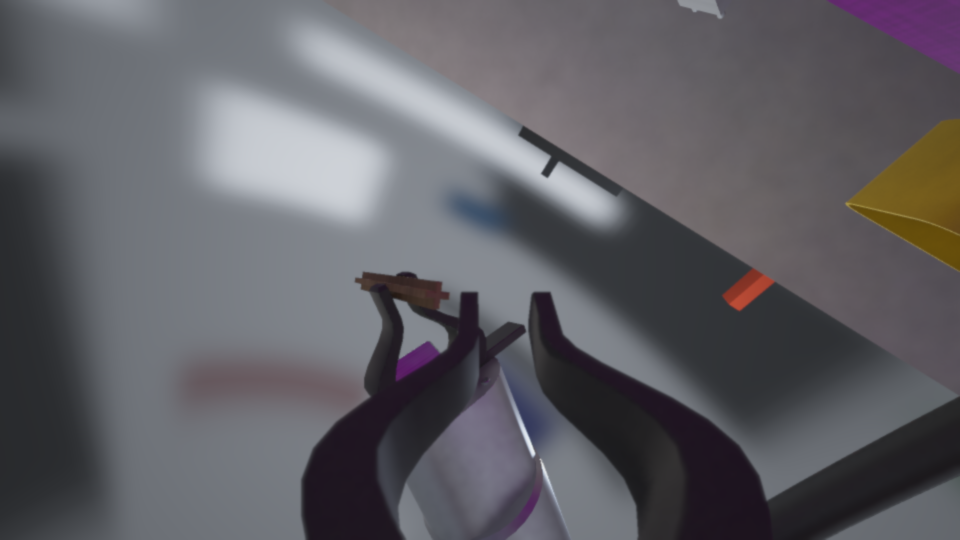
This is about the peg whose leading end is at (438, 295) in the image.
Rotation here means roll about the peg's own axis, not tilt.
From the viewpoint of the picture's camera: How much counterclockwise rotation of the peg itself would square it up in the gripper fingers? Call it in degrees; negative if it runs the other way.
31
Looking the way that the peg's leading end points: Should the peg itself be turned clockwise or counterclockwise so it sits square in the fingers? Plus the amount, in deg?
31° clockwise
